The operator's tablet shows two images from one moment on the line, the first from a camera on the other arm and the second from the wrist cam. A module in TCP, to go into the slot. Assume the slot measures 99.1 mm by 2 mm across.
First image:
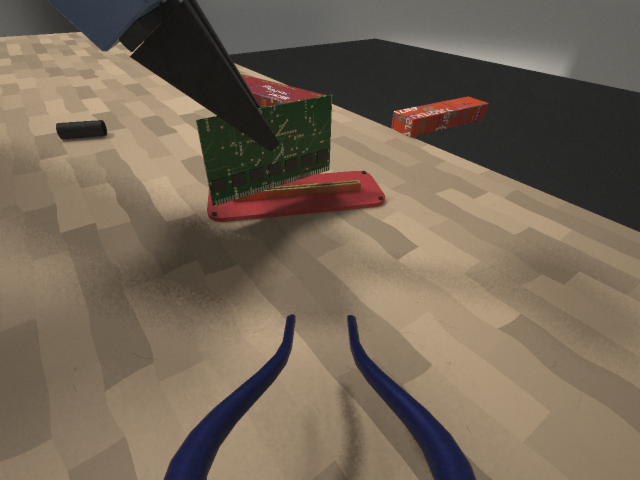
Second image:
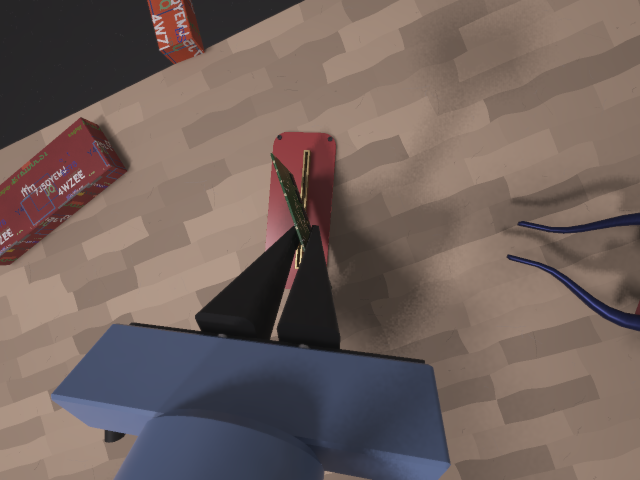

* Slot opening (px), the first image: [298, 186]
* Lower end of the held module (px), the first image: [275, 186]
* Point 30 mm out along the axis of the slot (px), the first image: [297, 150]
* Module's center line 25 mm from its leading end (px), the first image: [273, 155]
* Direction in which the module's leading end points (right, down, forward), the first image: [-0.02, 0.79, 0.61]
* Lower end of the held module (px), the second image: [311, 231]
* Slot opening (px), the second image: [302, 209]
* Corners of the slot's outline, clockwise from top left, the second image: [305, 154], [307, 154], [299, 264], [296, 264]
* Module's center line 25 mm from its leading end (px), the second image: [306, 230]
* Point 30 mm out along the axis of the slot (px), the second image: [294, 204]
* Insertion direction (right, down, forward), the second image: [0.13, 0.01, 0.99]
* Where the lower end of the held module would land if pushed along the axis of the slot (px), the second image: [313, 231]
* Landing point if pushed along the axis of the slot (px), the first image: [276, 195]
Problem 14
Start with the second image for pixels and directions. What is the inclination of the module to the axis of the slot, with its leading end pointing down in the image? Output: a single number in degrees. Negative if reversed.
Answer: 0
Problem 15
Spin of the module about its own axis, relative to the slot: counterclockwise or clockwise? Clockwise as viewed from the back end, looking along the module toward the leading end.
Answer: Counterclockwise
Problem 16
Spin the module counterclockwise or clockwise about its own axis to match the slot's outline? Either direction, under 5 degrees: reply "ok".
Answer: Clockwise
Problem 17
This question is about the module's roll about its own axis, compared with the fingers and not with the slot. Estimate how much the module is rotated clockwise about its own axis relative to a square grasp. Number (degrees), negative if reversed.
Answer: -24
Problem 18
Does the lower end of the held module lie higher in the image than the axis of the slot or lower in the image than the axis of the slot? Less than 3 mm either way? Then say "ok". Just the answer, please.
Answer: Lower
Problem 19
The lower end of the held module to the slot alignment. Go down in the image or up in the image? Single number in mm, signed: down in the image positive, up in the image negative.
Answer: -19.1
